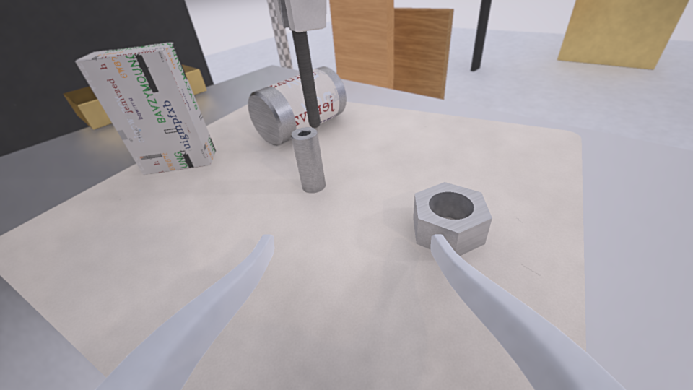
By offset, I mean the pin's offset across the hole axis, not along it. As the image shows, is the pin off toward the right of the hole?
Yes
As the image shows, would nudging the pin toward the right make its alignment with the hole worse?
Yes
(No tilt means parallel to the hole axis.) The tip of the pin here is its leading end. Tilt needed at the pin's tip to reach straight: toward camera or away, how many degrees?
Toward, 8°
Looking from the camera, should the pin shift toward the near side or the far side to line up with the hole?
Far side
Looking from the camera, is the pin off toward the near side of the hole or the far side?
Near side
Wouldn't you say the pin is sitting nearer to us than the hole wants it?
Yes
